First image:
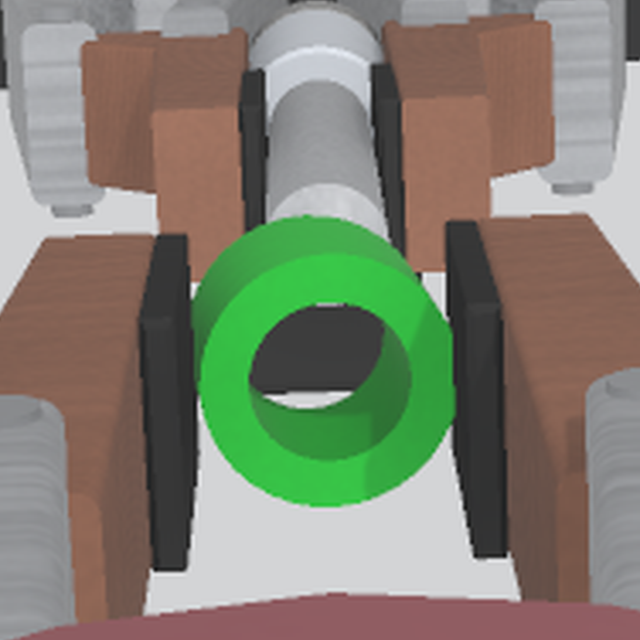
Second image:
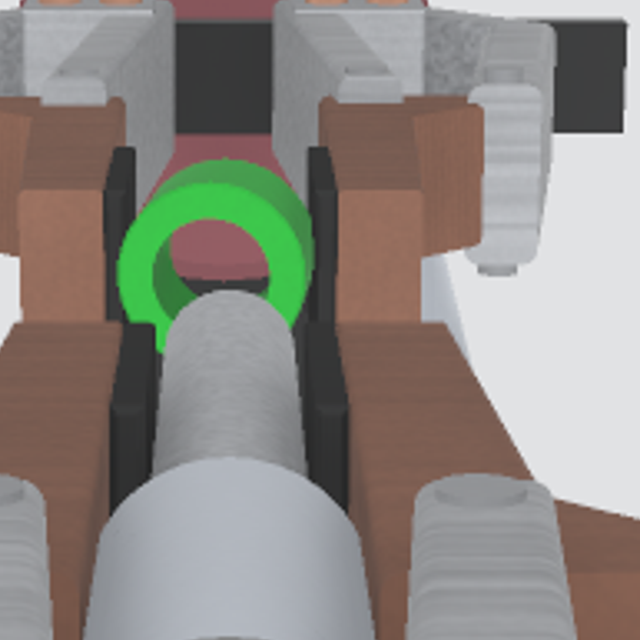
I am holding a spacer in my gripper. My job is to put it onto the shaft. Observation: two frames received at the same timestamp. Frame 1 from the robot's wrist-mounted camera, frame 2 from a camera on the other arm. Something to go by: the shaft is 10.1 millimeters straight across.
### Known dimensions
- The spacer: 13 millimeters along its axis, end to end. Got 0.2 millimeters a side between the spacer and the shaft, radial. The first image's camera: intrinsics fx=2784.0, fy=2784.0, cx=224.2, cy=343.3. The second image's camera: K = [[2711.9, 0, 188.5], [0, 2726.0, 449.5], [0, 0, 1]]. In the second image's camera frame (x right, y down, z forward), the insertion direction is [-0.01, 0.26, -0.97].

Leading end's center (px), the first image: [308, 334]
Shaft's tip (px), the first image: [326, 250]
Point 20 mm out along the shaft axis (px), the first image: [330, 306]
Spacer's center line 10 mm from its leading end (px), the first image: [324, 369]
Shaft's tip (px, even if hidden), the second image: [229, 348]
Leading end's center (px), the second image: [210, 277]
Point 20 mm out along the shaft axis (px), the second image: [229, 296]
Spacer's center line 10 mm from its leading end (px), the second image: [222, 255]
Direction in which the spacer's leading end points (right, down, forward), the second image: [-0.12, 0.26, -0.96]
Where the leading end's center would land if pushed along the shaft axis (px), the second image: [208, 353]
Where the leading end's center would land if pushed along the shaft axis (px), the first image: [305, 245]
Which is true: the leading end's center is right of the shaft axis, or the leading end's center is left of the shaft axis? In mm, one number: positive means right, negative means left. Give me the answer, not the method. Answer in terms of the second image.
-1.7
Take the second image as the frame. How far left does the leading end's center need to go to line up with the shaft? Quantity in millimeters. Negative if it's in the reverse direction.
-1.7
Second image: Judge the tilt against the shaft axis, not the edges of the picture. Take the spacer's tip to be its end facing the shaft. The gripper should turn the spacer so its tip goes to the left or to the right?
So the tip goes to the right.
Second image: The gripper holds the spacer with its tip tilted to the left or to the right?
The tip is tilted to the left.
